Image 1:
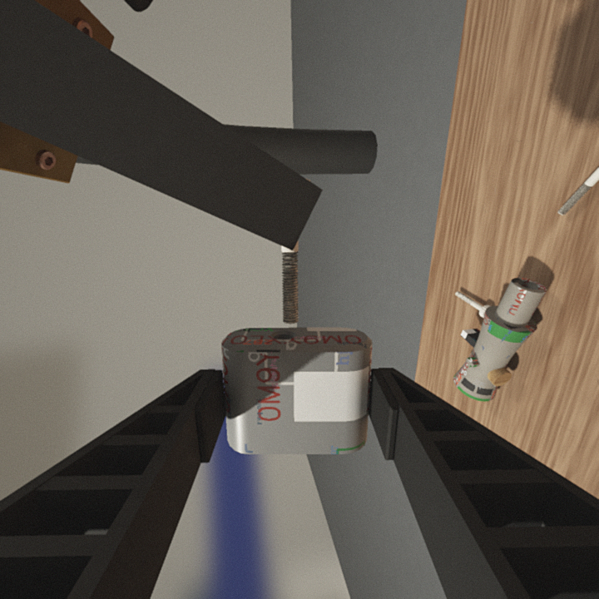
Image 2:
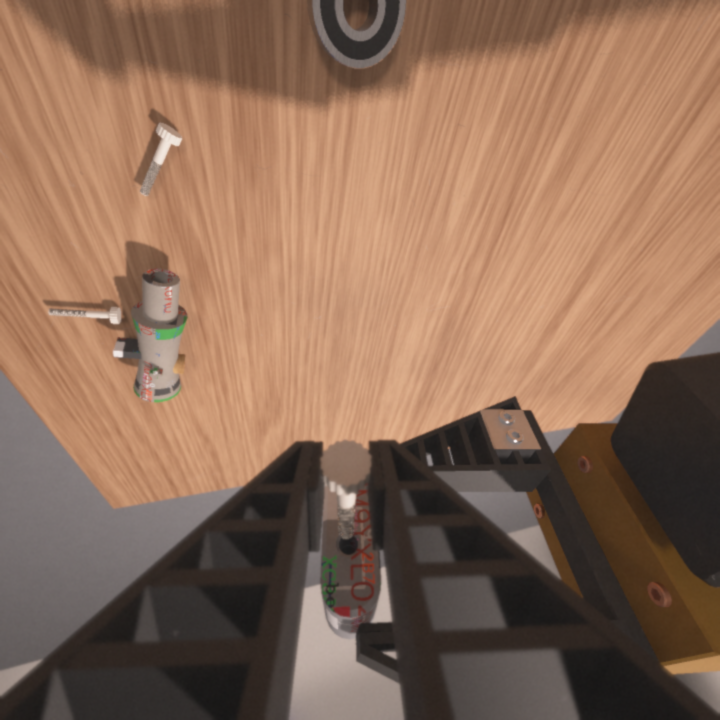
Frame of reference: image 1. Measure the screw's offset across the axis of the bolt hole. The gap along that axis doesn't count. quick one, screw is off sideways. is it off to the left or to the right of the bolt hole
to the right

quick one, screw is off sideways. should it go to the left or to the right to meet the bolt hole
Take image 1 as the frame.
to the left

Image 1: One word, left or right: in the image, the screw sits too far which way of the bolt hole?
right
